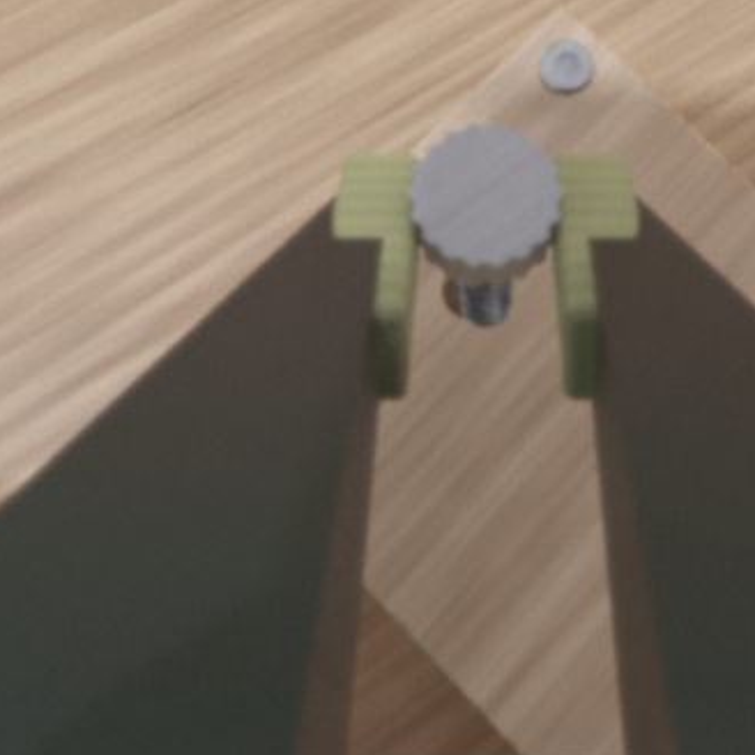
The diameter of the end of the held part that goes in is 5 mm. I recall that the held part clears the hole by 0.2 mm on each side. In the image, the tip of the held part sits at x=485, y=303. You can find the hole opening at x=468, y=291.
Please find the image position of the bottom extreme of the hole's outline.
x=468, y=318
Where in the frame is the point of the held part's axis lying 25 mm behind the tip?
x=485, y=196
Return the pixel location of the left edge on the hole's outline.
x=441, y=291
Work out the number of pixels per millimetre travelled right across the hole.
9.7
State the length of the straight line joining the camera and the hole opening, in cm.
12.7 cm
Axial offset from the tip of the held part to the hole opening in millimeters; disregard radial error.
Hard to tell from nearly end-on: roughly 3 to 17 mm. A look from the side would help.
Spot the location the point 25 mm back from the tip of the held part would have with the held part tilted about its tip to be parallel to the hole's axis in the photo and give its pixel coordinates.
x=528, y=276
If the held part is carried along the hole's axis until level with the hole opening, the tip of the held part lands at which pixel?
x=474, y=310
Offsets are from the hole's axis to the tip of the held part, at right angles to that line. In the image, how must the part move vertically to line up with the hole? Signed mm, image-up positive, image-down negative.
+1.9 mm
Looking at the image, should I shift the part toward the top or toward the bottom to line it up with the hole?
Shift it toward the top of the image.
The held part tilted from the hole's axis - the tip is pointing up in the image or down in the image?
down
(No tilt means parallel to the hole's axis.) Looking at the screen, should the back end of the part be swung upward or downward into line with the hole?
downward
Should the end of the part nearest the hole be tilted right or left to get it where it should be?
left
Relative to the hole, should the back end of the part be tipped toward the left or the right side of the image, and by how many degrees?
Toward the right side, 7 degrees
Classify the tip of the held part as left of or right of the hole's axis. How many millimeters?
right, 0.7 mm
